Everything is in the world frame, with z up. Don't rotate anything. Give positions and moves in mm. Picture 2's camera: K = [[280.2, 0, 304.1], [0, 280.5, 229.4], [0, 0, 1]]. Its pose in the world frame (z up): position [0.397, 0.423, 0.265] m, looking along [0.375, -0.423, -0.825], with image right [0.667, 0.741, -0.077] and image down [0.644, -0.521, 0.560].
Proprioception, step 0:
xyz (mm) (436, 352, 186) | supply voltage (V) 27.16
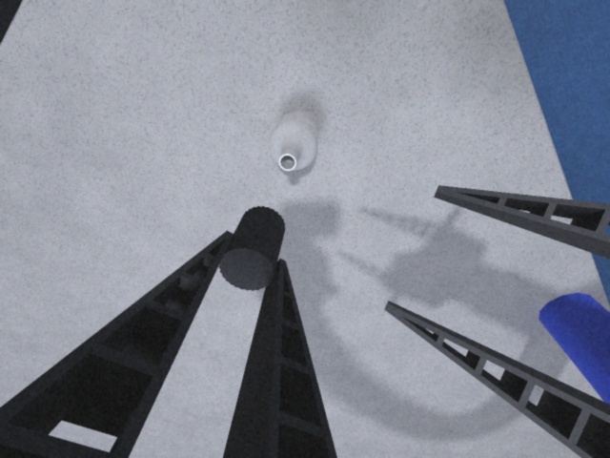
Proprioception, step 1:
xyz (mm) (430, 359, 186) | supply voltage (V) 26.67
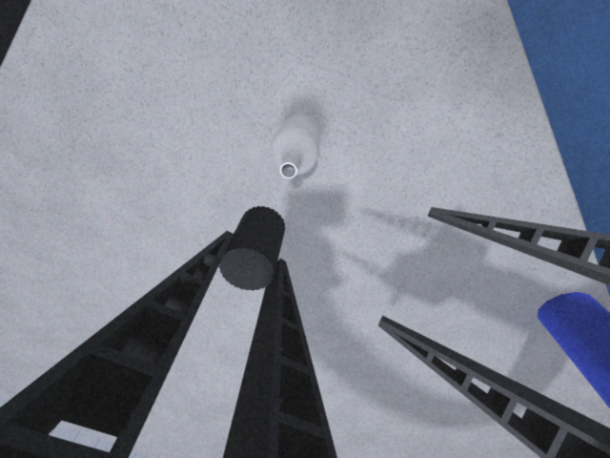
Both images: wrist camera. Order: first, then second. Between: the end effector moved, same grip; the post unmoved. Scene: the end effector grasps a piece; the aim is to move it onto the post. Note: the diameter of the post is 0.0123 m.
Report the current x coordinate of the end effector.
430
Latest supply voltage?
26.67 V
